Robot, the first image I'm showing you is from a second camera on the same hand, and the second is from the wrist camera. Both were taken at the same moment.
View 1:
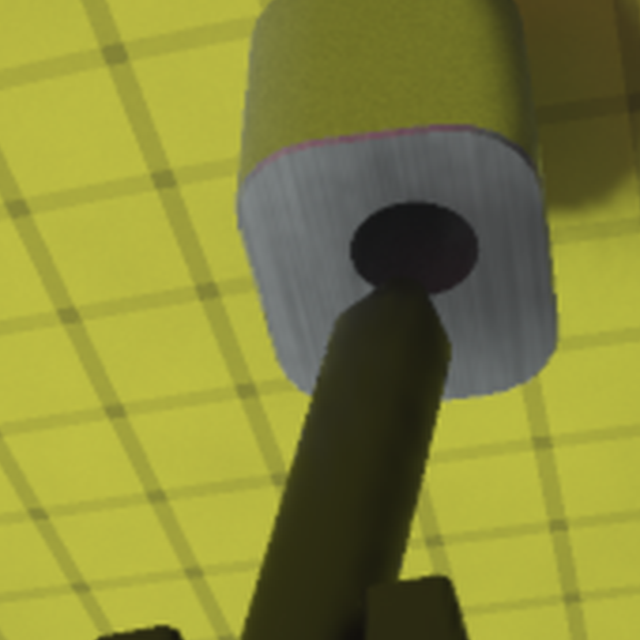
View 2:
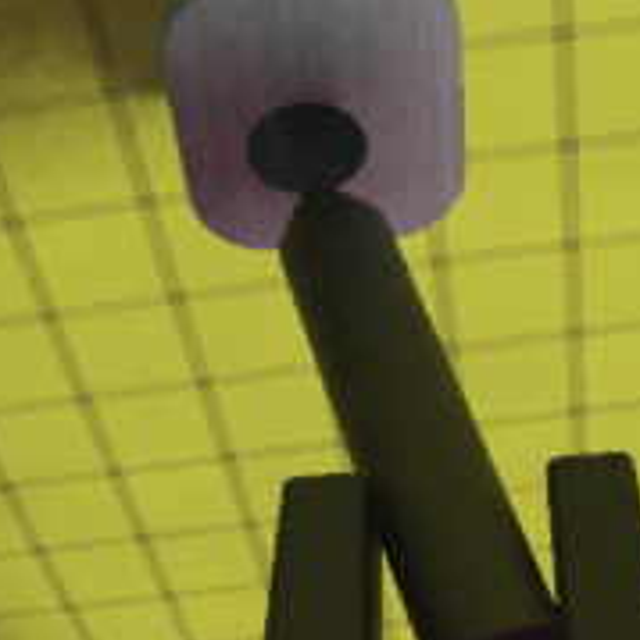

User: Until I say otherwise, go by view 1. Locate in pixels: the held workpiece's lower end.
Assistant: (405, 292)
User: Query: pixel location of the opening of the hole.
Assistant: (414, 251)
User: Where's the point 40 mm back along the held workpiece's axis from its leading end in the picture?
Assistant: (315, 631)
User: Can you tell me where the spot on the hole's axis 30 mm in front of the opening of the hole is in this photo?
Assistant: (421, 474)
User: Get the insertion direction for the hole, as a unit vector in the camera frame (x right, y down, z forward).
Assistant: [0.01, -0.80, 0.60]
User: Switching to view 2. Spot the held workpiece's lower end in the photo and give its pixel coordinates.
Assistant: (318, 200)
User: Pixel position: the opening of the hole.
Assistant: (306, 149)
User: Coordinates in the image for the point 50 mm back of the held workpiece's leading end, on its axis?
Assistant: (465, 572)
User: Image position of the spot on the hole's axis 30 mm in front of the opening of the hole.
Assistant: (316, 354)
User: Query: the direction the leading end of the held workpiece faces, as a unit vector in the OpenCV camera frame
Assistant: [-0.33, -0.73, 0.60]
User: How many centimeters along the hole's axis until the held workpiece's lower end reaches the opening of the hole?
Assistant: 0.72 cm
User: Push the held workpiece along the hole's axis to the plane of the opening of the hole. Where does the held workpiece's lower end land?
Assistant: (315, 156)
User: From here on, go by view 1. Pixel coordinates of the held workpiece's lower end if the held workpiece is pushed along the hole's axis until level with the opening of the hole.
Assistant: (404, 243)
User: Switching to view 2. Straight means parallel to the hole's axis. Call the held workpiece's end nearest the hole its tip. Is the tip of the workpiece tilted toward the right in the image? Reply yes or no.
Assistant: no
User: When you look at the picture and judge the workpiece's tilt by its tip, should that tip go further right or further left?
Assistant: The tip should go further right.
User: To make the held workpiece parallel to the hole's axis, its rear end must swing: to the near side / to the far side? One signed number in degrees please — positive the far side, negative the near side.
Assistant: +2
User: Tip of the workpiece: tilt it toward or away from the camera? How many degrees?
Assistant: Toward, 2°
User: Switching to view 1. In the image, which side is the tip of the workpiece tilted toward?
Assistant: Right
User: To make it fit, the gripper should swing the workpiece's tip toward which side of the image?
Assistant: Left
